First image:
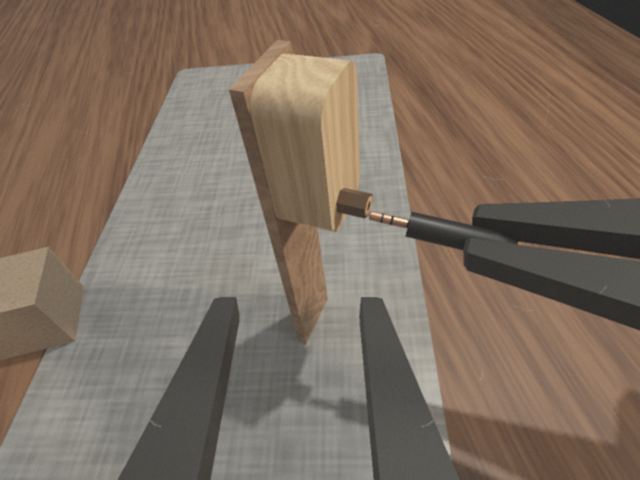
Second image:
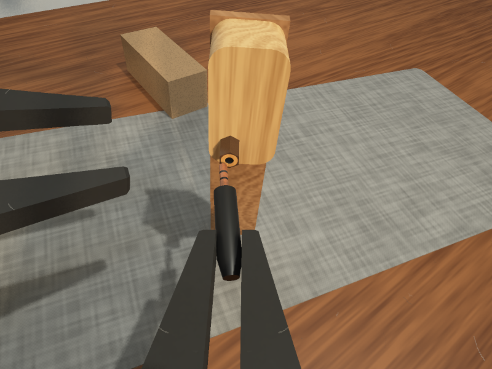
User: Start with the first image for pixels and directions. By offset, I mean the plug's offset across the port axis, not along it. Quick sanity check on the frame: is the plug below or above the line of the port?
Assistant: Below
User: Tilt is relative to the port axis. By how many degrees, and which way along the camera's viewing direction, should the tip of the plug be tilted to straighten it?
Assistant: 8.4° away from the camera
